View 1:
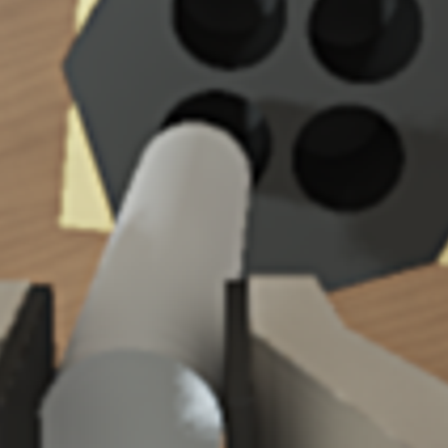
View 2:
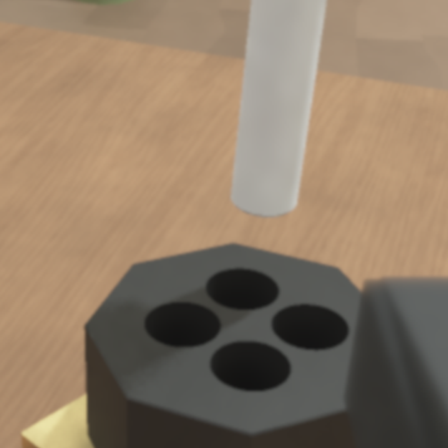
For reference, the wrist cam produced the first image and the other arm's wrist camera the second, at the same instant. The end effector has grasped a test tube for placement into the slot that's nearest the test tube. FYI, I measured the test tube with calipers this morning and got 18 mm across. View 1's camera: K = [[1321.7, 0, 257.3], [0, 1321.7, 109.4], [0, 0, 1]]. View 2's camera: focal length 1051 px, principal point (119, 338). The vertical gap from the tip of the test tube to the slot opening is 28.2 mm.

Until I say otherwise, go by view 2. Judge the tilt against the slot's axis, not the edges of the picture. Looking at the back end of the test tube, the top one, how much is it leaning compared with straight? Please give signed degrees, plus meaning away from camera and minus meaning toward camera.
+2°
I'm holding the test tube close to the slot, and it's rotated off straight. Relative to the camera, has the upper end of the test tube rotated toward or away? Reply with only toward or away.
away
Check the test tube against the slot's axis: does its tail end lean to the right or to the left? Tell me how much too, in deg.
Right, 2°
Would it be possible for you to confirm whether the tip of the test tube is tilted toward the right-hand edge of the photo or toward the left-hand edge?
It is tilted toward the left-hand edge.
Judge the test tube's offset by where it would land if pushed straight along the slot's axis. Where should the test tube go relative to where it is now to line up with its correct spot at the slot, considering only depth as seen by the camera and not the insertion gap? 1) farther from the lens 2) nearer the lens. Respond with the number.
2
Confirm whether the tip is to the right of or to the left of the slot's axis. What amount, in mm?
Right, 4 mm
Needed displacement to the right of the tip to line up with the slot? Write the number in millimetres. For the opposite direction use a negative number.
-4
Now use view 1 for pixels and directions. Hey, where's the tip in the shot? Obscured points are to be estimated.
(194, 176)
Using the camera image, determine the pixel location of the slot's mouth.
(215, 145)
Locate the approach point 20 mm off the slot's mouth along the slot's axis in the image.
(214, 175)
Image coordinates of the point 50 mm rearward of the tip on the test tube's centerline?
(167, 284)
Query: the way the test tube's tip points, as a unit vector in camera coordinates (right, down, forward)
[0.02, -0.23, 0.97]
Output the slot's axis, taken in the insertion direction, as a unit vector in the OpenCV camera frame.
[-0.02, -0.23, 0.97]
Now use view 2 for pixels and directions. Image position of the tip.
(263, 202)
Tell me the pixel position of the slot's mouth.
(242, 288)
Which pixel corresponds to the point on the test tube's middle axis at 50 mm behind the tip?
(285, 23)
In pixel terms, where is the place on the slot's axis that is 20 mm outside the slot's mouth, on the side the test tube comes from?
(247, 229)
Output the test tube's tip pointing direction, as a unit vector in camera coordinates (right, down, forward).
[-0.03, 0.81, 0.59]
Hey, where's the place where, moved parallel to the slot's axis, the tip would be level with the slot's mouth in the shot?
(255, 287)
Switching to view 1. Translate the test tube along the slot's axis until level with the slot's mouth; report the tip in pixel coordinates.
(198, 133)
